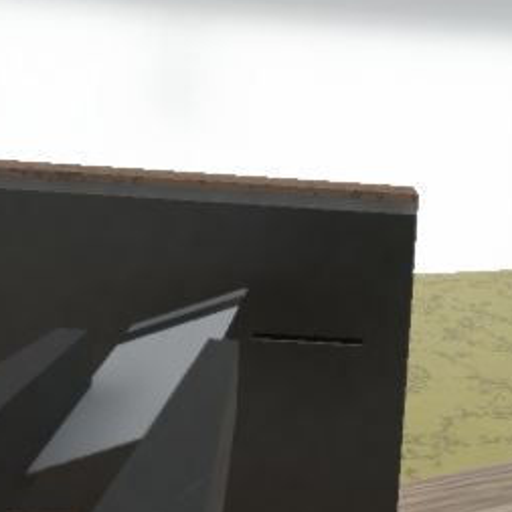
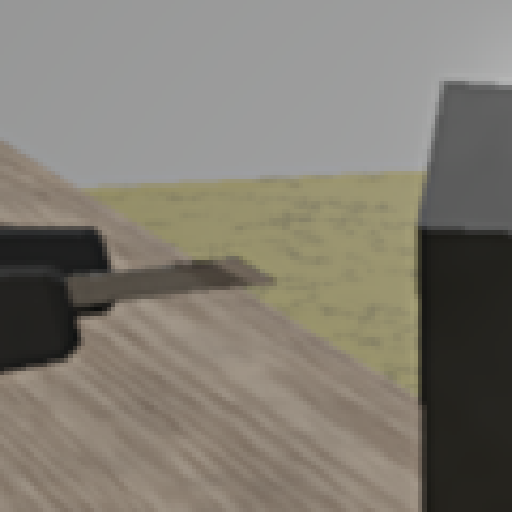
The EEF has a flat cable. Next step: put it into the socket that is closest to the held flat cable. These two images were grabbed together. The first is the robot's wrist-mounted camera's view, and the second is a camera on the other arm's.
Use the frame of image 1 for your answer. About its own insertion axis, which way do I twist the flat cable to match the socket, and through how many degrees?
Clockwise, through 23 degrees.
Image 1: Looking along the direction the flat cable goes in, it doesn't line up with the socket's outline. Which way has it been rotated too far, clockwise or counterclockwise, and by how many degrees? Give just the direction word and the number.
counterclockwise 23
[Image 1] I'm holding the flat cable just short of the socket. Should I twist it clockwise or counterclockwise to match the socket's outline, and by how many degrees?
Clockwise, 23 degrees.
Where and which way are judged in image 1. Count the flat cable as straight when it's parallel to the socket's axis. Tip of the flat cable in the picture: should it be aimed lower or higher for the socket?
lower
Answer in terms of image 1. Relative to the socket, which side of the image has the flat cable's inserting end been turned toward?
Right
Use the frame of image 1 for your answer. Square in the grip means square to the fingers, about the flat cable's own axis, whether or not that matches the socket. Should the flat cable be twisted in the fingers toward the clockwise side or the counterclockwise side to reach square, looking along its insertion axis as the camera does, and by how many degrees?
the clockwise side, 23 degrees
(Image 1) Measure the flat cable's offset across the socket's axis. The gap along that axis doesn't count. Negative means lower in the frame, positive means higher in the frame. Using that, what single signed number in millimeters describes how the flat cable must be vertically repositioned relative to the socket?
-15 mm
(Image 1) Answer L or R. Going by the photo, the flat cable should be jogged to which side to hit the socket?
R
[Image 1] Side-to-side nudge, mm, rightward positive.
24 mm
